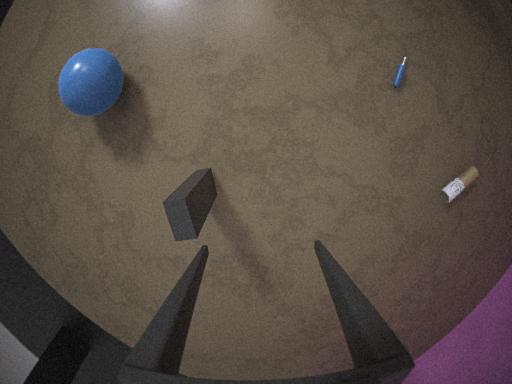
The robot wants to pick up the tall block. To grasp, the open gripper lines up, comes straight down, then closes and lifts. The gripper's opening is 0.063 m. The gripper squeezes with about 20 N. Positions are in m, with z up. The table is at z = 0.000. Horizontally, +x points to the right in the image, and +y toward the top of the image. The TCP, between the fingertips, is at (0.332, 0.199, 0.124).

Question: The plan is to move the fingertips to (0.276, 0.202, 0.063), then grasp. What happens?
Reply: It's held firmly, and lifts cleanly.

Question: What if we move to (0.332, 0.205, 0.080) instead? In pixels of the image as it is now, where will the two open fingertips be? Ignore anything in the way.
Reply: (218, 211) and (301, 207)

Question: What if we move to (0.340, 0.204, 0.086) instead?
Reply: (227, 216) and (313, 212)

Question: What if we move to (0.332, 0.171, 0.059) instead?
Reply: (224, 237) and (294, 234)

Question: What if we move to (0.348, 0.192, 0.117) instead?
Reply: (236, 253) and (334, 247)
